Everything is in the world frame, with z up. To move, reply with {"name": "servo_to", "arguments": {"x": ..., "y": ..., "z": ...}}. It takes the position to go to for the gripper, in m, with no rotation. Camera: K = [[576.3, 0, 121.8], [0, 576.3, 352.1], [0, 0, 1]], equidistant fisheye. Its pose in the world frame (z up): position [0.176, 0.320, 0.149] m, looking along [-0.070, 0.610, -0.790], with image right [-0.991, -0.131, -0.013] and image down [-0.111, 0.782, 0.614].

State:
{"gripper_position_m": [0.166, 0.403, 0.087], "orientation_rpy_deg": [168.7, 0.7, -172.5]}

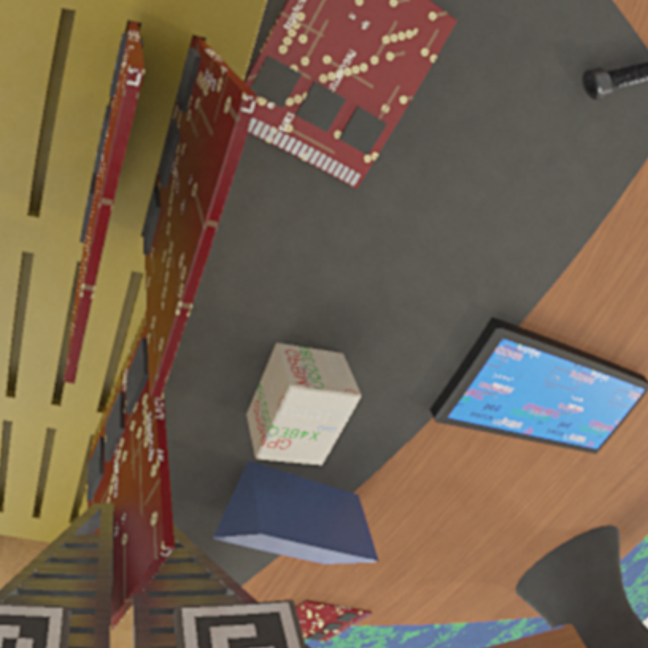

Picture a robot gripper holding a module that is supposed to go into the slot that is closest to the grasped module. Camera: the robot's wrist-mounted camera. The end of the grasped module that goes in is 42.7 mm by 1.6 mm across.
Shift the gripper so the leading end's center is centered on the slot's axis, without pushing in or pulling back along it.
{"name": "servo_to", "arguments": {"x": 0.167, "y": 0.404, "z": 0.087}}
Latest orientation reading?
[168.7, 0.7, -172.5]
